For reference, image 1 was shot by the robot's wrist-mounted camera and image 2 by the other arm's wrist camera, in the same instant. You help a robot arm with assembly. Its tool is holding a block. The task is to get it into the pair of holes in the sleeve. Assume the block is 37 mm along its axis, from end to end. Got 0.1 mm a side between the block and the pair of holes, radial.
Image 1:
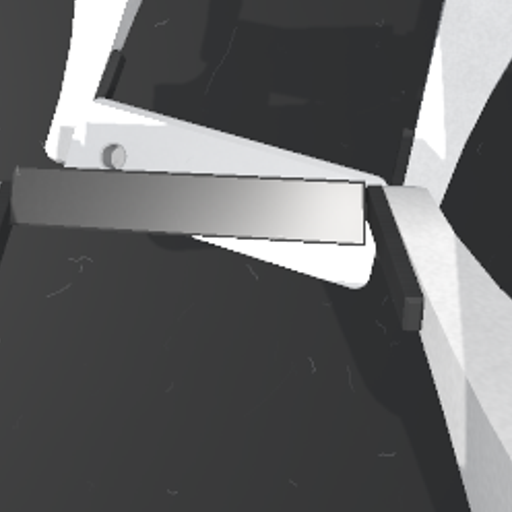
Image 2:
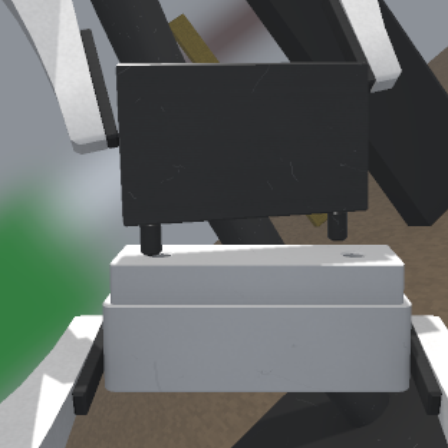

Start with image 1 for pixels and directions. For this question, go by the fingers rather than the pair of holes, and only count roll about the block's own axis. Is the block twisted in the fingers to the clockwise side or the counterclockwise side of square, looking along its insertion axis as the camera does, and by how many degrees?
the clockwise side, 2 degrees

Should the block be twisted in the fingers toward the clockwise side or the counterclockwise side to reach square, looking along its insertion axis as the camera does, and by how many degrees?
the counterclockwise side, 2 degrees

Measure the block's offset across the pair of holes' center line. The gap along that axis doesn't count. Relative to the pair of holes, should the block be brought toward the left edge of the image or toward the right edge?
It should be brought toward the left edge.

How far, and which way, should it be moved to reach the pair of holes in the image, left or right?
1 mm left

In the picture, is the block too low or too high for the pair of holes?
It's too low in the picture.

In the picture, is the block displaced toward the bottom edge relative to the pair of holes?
Yes

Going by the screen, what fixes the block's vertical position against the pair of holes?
Bring it higher

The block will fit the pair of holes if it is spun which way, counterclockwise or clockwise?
clockwise

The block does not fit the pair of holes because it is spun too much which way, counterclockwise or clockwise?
counterclockwise
